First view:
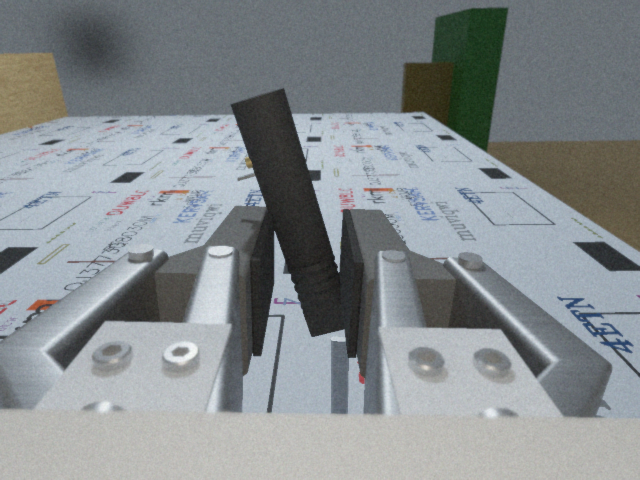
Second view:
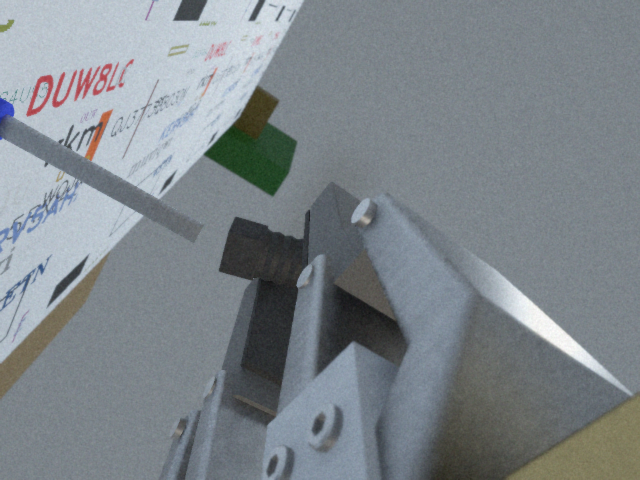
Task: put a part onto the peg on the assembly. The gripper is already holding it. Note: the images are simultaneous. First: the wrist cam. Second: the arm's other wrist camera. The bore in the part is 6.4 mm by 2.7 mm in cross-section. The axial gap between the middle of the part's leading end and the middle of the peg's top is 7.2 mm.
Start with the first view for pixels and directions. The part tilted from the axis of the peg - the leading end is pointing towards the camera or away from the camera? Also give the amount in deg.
Towards, 1°
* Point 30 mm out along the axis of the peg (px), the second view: (296, 288)
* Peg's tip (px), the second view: (199, 234)

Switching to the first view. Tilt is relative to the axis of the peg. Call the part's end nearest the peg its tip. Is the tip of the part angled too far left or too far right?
Too far right

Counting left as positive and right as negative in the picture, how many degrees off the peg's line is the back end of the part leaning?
15°

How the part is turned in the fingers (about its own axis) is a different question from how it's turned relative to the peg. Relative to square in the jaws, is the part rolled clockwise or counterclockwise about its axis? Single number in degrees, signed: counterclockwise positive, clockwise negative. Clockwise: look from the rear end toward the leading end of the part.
0

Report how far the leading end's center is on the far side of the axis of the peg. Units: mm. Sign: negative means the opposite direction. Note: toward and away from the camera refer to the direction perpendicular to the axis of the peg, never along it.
-2.3

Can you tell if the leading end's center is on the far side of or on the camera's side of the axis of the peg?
Camera's side

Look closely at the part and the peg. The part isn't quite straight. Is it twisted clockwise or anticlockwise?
anticlockwise

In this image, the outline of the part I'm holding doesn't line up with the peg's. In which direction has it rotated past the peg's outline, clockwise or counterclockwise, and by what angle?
Counterclockwise, 6°.
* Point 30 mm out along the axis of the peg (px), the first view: (340, 254)

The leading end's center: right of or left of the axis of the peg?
Left

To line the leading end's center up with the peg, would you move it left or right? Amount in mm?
Right, 2.8 mm
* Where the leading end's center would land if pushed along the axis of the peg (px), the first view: (331, 343)
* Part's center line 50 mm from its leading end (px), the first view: (280, 169)
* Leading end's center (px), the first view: (331, 324)
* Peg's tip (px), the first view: (340, 339)
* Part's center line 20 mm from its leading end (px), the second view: (300, 264)
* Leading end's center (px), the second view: (226, 243)
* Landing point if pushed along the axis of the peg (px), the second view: (201, 229)

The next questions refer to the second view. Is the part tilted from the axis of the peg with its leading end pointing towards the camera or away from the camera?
Away

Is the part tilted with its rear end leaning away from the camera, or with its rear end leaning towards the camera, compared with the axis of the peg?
Towards
